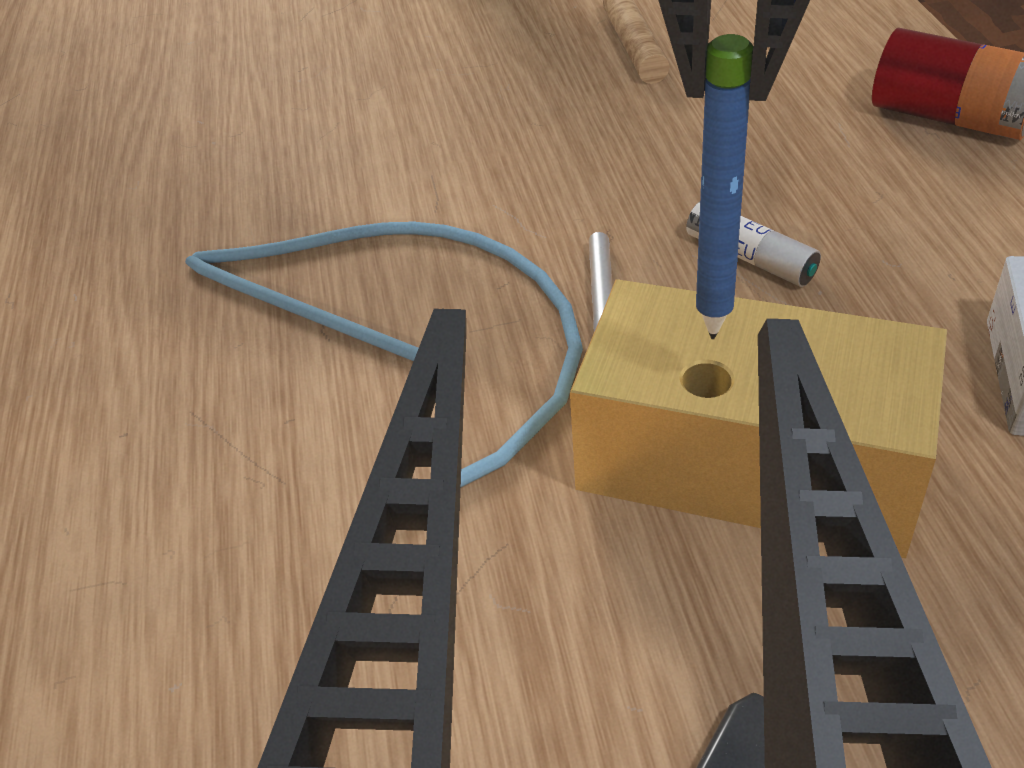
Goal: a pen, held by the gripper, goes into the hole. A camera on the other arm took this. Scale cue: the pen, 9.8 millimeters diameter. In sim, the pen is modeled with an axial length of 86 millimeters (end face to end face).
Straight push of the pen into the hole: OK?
Yes. It's lined up and straight, so guide it straight in.
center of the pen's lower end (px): (712, 338)
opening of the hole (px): (706, 378)
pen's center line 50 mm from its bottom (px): (722, 183)
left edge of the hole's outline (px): (682, 376)
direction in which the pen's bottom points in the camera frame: [0.09, 0.70, 0.71]
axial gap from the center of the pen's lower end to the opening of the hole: 16.6 mm
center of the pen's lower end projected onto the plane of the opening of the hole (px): (709, 381)
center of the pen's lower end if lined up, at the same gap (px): (709, 334)
